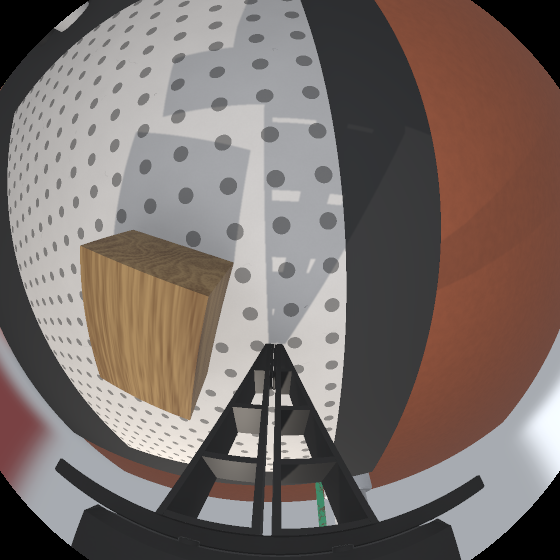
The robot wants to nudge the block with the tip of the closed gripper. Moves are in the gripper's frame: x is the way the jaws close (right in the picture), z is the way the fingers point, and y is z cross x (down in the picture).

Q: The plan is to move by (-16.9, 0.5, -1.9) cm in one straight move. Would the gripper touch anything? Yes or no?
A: Yes
